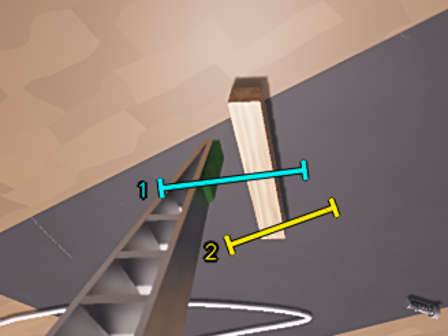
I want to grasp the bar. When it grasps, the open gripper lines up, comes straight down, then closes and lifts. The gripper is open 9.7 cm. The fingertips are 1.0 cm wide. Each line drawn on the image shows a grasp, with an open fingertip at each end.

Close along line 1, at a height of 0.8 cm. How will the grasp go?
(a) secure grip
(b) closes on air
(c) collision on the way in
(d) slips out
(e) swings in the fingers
a
